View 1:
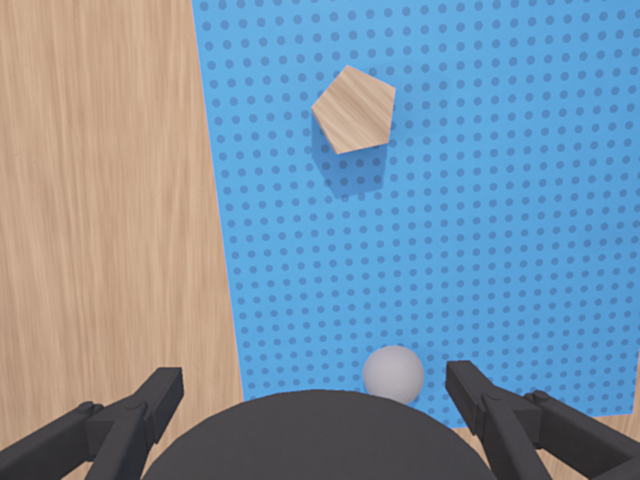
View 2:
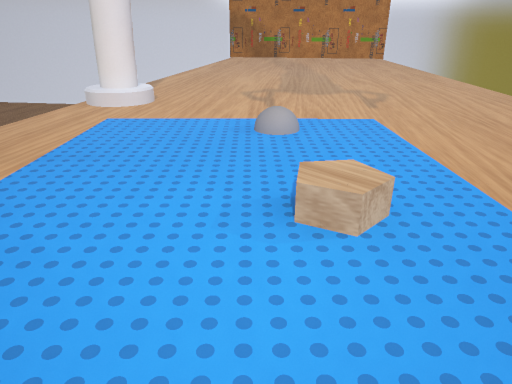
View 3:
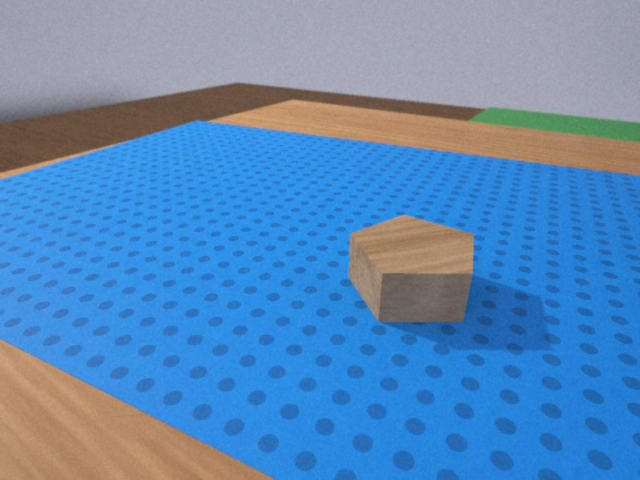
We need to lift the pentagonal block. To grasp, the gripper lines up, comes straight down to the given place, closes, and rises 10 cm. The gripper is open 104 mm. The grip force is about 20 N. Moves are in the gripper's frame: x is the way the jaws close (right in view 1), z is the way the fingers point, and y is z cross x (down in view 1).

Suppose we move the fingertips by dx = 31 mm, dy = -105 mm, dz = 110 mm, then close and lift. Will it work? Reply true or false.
true

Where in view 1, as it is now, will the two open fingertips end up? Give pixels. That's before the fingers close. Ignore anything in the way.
(276, 126) and (443, 124)

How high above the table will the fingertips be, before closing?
8 mm
